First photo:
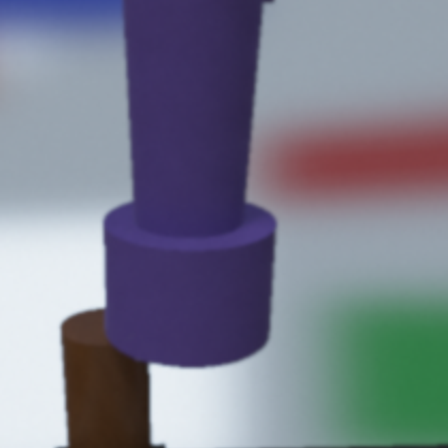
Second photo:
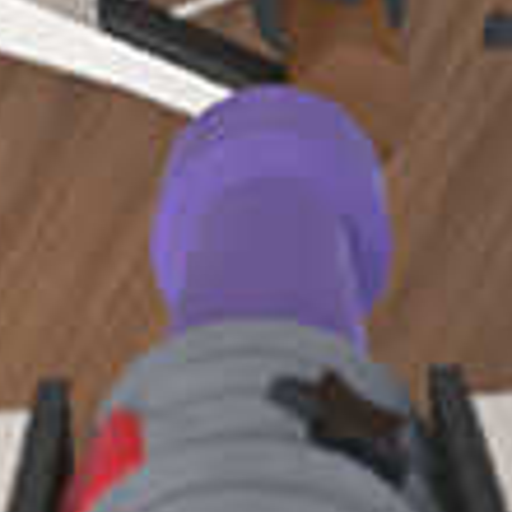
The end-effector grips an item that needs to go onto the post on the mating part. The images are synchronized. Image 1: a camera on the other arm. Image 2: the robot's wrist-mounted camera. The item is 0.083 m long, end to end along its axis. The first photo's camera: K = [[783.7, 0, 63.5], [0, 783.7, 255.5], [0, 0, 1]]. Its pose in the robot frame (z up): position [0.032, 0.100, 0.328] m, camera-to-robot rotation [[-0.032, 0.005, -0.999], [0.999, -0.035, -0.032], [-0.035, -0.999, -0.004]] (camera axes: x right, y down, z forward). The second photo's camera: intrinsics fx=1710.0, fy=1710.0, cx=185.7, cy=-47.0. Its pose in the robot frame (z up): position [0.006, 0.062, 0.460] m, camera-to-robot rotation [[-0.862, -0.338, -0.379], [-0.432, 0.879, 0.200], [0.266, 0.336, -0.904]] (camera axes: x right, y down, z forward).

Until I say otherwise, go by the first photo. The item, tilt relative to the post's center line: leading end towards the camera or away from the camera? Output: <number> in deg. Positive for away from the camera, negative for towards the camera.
+2
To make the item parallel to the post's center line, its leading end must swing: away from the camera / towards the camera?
towards
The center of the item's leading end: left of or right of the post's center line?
right
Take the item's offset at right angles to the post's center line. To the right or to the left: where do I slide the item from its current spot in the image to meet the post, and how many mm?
To the left, 11.1 mm
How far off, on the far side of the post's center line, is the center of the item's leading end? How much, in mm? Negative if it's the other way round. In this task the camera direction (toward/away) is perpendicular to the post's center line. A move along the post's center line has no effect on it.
-3.0
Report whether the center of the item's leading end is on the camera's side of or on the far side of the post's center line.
camera's side
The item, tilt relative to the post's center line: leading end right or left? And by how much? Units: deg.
left, 1°
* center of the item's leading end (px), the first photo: [186, 329]
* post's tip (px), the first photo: [104, 325]
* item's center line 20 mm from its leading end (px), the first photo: [188, 185]
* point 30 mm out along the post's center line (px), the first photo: [94, 107]
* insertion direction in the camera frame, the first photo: [0.06, 0.94, 0.33]
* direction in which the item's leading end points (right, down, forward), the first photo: [0.04, 0.93, 0.36]
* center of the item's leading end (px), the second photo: [273, 190]
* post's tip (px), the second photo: [355, 110]
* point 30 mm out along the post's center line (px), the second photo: [381, 215]
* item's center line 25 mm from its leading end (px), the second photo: [268, 287]
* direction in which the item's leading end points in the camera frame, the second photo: [0.06, -0.19, 0.98]
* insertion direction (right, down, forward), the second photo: [0.03, -0.19, 0.98]
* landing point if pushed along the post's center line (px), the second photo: [272, 188]
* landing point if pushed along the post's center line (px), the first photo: [186, 333]
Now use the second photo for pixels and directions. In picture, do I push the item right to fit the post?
Yes
